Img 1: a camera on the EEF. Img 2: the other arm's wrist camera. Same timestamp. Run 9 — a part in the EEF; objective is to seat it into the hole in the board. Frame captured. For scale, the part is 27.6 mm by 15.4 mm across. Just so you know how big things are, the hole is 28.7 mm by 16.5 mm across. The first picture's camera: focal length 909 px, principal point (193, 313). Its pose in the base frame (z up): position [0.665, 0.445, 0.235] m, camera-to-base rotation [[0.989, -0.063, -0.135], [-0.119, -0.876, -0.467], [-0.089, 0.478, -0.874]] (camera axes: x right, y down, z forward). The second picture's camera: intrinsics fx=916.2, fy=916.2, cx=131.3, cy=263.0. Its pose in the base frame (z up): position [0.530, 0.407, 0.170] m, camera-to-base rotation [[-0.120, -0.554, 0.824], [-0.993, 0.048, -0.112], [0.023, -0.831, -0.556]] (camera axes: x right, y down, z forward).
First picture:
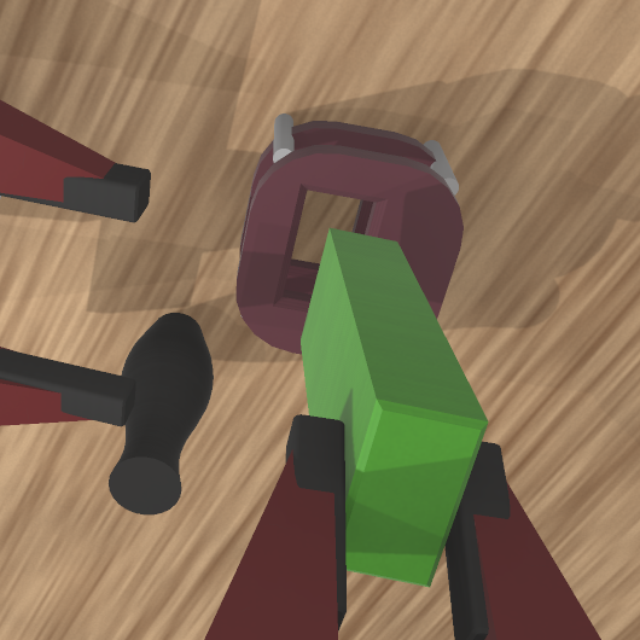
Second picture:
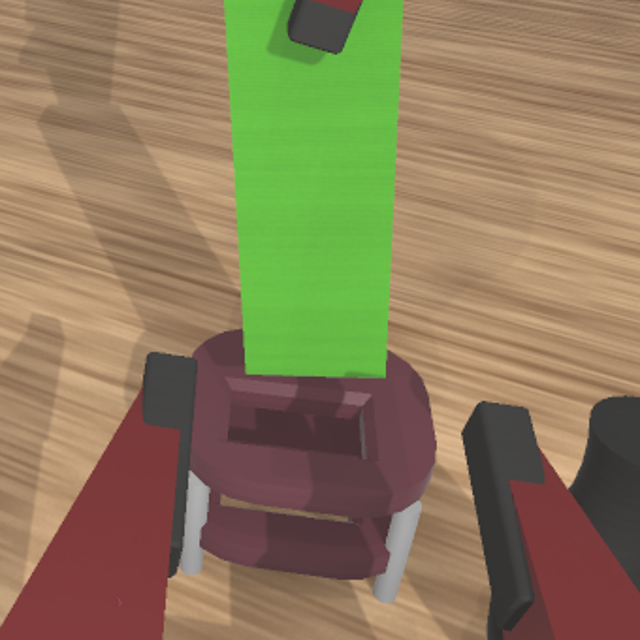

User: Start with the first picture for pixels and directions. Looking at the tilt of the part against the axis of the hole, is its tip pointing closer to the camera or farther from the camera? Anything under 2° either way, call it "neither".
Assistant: Farther

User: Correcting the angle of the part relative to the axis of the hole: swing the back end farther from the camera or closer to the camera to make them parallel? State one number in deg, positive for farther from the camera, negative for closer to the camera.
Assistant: 7

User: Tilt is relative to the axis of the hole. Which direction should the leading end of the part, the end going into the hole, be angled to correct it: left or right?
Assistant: right

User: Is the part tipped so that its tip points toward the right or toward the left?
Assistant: Its tip points toward the left.

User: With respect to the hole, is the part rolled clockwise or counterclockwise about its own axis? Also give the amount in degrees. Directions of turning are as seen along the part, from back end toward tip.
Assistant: Clockwise, 1°

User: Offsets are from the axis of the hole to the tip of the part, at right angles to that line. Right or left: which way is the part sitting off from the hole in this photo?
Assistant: right

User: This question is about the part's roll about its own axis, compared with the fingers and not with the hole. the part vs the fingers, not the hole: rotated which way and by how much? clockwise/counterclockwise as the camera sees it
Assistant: clockwise, 4°

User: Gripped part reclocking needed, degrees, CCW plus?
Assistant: +4°

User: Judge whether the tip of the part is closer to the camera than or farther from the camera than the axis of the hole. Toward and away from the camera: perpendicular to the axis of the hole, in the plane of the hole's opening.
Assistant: Farther

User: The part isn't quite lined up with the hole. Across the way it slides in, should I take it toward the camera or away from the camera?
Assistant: toward

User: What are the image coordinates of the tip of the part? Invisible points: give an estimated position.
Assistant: (347, 290)

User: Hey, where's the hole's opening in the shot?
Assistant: (328, 254)

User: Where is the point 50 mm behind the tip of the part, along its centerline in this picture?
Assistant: (373, 385)

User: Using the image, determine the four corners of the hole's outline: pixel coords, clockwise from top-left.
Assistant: (307, 193), (377, 205), (348, 312), (282, 300)

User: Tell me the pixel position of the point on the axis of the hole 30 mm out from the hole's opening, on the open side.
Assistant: (334, 314)

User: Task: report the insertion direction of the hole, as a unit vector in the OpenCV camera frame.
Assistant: [0.09, -0.48, 0.87]

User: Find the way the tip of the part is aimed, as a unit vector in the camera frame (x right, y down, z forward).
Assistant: [0.07, -0.36, 0.93]

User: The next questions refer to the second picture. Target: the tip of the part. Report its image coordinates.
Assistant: (315, 355)

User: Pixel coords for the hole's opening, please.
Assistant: (297, 416)

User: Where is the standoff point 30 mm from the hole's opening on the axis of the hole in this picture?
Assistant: (316, 303)

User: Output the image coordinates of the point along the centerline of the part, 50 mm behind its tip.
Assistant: (313, 138)

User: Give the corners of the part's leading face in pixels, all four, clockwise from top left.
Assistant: (255, 335), (377, 337), (380, 378), (251, 374)

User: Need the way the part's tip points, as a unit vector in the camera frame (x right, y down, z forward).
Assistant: [0.11, 0.84, 0.53]

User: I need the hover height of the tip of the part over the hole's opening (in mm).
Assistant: 13.6 mm

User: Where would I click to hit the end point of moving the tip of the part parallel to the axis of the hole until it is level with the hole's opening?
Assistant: (306, 404)

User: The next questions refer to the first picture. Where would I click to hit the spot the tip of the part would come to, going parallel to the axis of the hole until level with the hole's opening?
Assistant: (344, 264)
